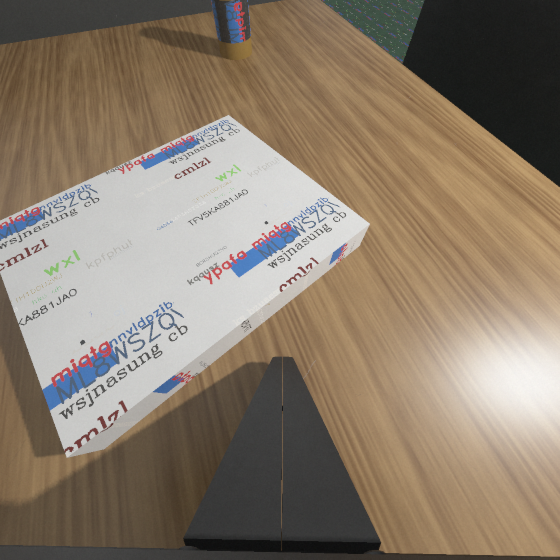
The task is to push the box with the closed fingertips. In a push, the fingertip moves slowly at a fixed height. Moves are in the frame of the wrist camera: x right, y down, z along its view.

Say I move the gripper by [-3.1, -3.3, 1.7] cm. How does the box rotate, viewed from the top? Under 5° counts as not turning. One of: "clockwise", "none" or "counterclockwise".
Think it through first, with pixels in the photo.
The push goes from [282, 360] to [228, 292].
In the photo, it goes mostly up.
The center of mass is at [182, 237].
The push's line passes through the center of mass.
Pushing up, through the center of mass, slides it with almost no turn.
Answer: none
